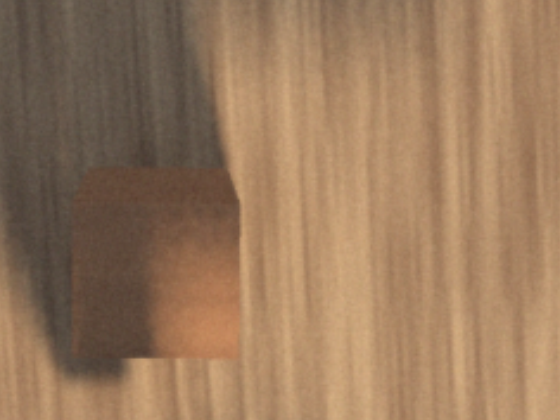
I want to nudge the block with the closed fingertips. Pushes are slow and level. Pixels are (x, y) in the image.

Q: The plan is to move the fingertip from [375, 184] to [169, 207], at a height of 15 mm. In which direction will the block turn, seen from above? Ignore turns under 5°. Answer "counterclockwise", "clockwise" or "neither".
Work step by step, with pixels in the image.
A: In the image, it goes mostly left.
The center of mass is at [157, 254]. Projected to the push's height, it's at [156, 259].
The push's line passes above the center of mass.
Pushing left, above the center of mass, turns it counterclockwise.
Answer: counterclockwise
